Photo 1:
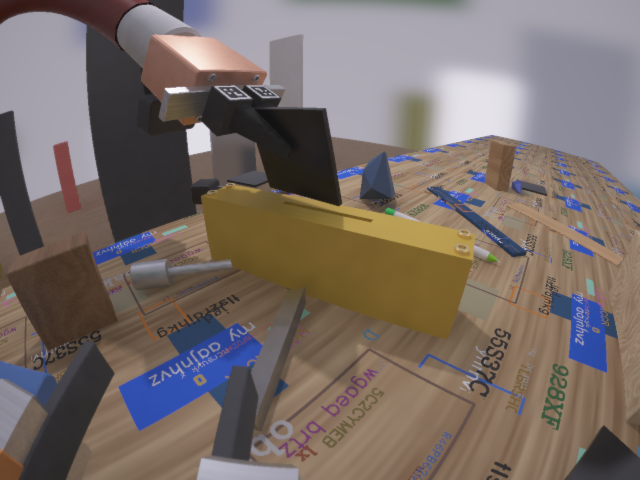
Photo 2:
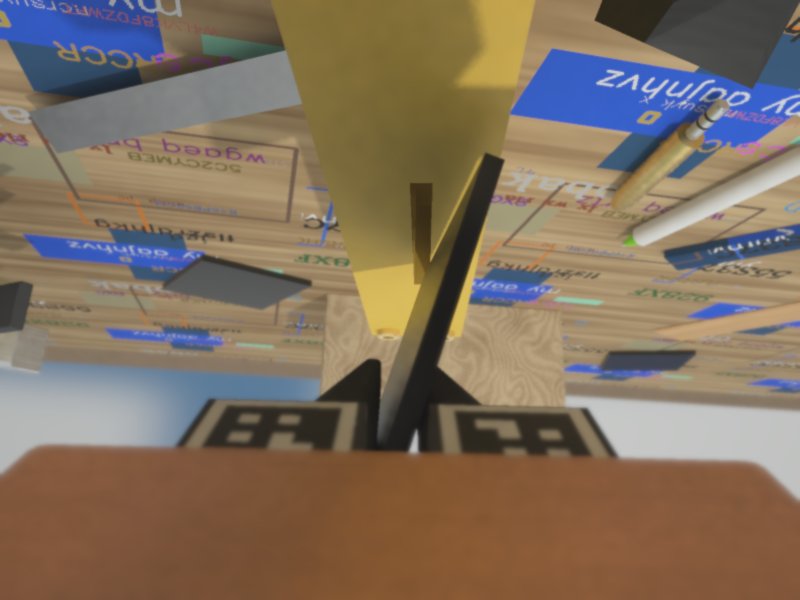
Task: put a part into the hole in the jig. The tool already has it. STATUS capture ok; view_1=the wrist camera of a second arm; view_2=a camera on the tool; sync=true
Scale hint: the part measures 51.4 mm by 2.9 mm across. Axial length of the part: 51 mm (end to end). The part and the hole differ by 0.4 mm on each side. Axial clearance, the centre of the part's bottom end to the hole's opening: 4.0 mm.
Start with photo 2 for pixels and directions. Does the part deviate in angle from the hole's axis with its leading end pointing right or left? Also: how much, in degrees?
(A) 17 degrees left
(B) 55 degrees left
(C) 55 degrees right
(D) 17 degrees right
D
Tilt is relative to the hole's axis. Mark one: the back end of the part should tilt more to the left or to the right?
right
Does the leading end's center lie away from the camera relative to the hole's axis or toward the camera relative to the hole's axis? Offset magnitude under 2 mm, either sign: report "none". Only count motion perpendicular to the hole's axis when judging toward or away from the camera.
toward
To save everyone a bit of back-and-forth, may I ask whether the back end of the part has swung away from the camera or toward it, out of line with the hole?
Toward
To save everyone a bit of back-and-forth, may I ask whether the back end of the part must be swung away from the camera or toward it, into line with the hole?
Away
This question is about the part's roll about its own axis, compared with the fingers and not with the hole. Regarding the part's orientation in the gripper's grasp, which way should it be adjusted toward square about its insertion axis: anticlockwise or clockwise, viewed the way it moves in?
Anticlockwise
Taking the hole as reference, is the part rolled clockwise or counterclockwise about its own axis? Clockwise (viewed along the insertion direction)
clockwise
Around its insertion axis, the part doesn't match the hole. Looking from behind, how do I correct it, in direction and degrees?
Counter-clockwise by 9°
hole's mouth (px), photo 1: x=324, y=210
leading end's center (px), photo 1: x=302, y=194
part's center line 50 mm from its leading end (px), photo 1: x=281, y=109
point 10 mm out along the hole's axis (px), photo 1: x=324, y=192
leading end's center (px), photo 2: x=456, y=228
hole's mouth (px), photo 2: x=421, y=243
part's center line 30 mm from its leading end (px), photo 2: x=400, y=392
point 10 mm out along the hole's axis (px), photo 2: x=420, y=291
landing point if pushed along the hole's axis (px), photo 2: x=456, y=206
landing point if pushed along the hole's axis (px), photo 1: x=303, y=201
